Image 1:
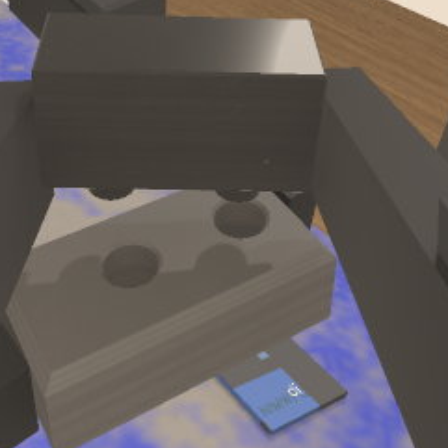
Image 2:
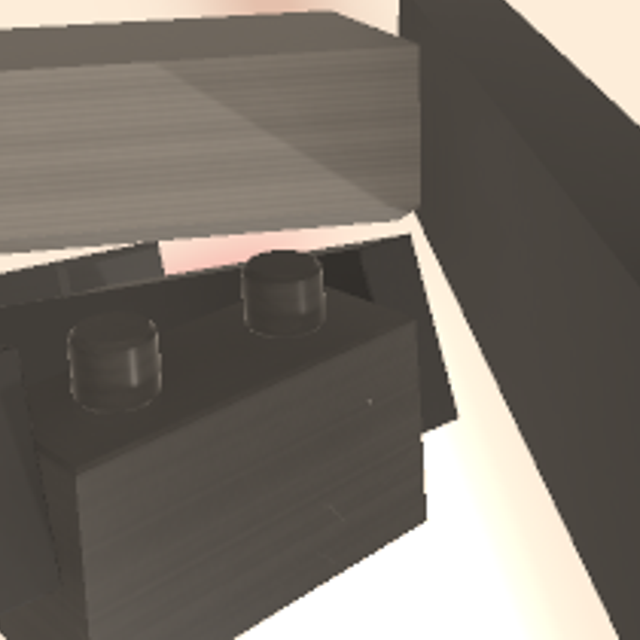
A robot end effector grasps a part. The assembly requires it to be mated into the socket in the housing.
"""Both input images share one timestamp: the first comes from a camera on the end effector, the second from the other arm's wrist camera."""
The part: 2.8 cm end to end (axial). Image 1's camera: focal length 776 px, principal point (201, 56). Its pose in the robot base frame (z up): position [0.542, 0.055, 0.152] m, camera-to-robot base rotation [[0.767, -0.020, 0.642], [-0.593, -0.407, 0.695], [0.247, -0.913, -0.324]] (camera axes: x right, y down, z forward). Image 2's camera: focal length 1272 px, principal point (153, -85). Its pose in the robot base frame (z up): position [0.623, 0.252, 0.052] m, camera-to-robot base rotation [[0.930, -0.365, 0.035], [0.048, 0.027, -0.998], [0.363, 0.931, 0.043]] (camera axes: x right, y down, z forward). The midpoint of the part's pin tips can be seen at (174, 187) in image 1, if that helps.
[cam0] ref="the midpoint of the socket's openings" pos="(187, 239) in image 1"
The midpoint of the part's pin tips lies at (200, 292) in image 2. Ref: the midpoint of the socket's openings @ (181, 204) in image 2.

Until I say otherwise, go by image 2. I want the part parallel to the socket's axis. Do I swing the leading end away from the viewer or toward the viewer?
Away
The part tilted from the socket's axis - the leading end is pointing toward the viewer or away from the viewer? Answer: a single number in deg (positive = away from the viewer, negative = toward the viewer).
-2
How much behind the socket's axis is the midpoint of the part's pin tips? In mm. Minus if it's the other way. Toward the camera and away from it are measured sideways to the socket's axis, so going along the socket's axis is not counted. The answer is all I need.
-4.9
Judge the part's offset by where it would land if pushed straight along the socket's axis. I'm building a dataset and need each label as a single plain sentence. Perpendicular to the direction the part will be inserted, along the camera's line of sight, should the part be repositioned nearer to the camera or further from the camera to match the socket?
It should be repositioned further from the camera.
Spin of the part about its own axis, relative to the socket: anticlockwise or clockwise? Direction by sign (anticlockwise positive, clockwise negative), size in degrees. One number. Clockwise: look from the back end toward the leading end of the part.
-28
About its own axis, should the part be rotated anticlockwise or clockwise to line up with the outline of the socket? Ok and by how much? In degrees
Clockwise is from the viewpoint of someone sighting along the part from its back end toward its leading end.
Anticlockwise, 28 degrees
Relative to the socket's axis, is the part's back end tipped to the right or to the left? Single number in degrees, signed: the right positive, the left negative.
2
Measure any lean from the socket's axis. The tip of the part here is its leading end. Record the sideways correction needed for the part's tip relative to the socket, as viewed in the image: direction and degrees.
Right, 2°
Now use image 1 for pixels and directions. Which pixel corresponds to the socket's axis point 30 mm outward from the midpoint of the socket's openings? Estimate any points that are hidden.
(183, 85)
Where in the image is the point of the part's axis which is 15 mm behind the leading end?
(177, 112)
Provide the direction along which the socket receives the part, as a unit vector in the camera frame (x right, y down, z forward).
[0.01, 0.85, 0.53]
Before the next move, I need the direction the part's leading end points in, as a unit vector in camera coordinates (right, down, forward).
[-0.05, 0.84, 0.54]
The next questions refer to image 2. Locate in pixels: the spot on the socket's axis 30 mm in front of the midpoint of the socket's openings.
(192, 510)
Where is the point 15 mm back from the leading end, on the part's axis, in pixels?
(212, 448)
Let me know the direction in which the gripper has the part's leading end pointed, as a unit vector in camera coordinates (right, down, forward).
[-0.08, -0.99, -0.09]
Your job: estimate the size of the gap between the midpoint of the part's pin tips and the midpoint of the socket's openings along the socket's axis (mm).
6.9 mm
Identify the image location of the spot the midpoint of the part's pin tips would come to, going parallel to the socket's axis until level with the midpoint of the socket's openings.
(198, 218)
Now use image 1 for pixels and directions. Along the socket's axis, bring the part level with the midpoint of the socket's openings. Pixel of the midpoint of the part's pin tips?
(175, 218)
